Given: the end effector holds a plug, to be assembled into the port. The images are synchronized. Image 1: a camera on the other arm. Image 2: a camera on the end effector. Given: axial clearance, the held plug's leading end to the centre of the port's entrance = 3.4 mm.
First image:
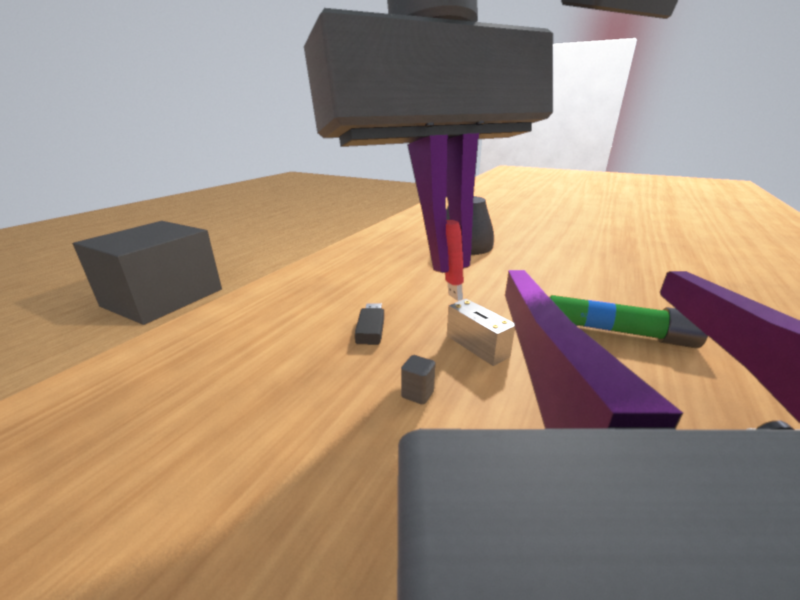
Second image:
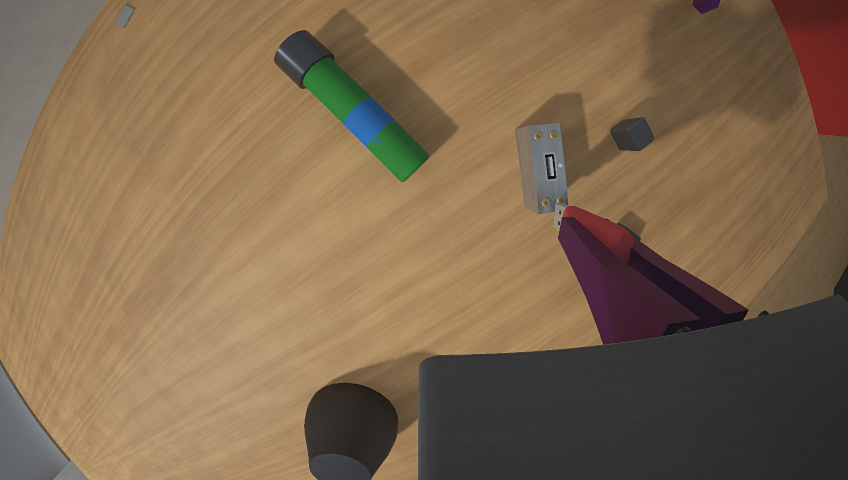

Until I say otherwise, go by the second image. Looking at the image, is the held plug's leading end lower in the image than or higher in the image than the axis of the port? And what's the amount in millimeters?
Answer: 22 mm lower
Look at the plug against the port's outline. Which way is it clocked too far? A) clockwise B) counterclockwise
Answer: A
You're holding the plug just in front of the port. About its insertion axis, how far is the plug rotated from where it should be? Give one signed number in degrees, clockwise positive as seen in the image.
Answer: +10°
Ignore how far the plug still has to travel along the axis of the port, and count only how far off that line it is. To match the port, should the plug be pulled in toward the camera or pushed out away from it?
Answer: Pulled in
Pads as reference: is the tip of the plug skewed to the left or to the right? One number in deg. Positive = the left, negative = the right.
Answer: 6
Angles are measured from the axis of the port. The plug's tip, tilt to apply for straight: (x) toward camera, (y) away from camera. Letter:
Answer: y
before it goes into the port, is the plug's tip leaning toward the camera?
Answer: yes
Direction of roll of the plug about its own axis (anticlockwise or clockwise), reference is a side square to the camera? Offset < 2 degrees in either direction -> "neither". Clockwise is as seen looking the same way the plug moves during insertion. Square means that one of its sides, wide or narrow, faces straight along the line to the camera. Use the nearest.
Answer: anticlockwise
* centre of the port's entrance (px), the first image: [480, 315]
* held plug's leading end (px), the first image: [455, 297]
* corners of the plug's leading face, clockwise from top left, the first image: [448, 295], [453, 293], [463, 299], [457, 301]
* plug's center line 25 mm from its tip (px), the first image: [453, 263]
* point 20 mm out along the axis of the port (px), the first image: [483, 287]
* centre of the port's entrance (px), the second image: [550, 166]
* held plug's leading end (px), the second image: [558, 215]
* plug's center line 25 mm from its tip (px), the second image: [584, 228]
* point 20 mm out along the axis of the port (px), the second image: [567, 168]
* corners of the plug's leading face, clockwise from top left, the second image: [555, 203], [563, 203], [560, 226], [552, 227]
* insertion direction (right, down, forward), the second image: [0.00, -0.25, 0.97]
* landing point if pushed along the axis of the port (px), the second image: [555, 214]
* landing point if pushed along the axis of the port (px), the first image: [455, 301]
